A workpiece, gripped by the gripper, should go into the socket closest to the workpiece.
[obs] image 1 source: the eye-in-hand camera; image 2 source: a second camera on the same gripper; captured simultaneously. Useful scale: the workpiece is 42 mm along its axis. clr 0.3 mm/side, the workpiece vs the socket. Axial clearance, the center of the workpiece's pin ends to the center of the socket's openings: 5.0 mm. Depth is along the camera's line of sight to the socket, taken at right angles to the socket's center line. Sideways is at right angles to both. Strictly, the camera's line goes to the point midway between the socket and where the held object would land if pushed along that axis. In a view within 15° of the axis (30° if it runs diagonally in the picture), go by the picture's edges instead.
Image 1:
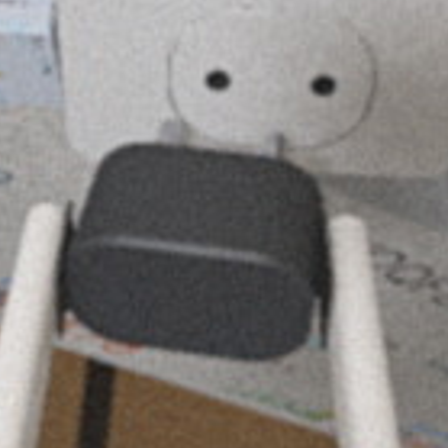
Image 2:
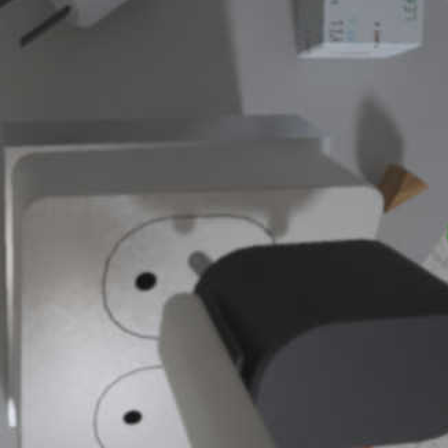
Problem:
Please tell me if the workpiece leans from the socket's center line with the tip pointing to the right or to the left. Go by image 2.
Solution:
Left
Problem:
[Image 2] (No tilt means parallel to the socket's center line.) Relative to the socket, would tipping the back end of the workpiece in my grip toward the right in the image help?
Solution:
No
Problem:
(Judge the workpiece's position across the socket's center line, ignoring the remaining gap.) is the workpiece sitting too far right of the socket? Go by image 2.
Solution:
yes
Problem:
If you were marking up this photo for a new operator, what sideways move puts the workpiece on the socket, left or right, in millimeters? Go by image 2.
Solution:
Left, 11.2 mm
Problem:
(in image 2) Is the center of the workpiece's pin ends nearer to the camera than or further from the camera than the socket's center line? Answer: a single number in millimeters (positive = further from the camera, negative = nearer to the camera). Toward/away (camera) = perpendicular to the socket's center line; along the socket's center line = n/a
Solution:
-1.6
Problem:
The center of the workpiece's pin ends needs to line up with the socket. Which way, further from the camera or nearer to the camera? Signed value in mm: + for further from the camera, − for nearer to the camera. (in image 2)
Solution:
+1.6
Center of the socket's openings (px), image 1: x=270, y=83
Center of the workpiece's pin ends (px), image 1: x=223, y=133
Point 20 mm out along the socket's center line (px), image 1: x=268, y=151
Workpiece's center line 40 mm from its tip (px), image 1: x=187, y=295
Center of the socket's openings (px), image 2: x=190, y=279
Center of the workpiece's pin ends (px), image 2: x=242, y=256
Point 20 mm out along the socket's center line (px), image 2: x=223, y=334
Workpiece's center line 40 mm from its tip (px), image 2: x=370, y=377
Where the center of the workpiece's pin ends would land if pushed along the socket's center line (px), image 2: x=233, y=245
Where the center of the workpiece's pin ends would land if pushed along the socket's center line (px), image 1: x=224, y=116
